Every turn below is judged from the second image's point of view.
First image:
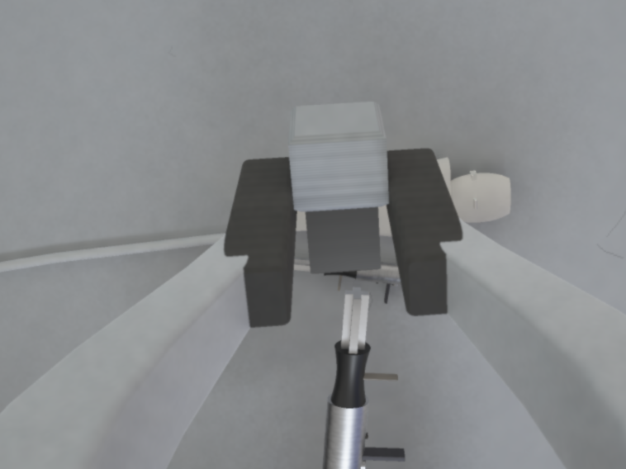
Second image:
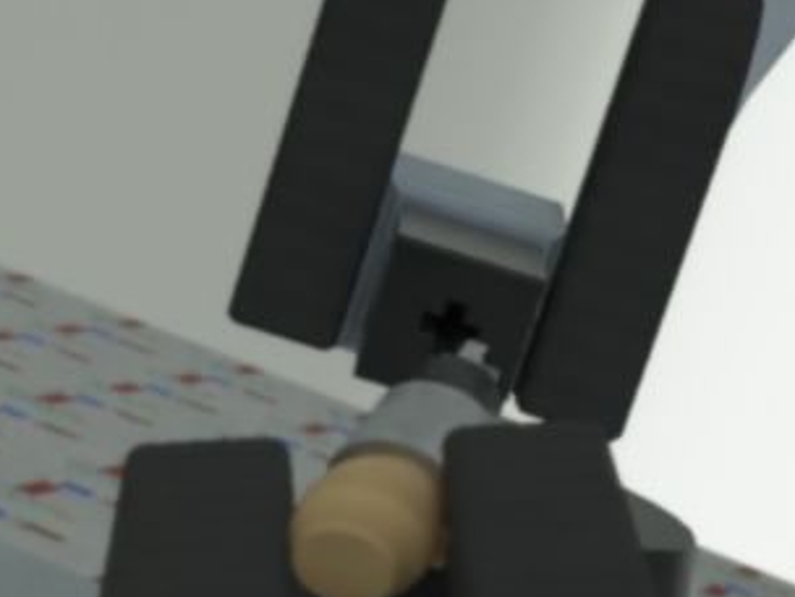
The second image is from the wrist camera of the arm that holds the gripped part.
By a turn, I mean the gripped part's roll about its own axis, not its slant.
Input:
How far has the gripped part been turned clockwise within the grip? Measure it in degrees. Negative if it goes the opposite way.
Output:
20
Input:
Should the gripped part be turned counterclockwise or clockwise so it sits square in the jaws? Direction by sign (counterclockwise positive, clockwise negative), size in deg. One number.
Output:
20
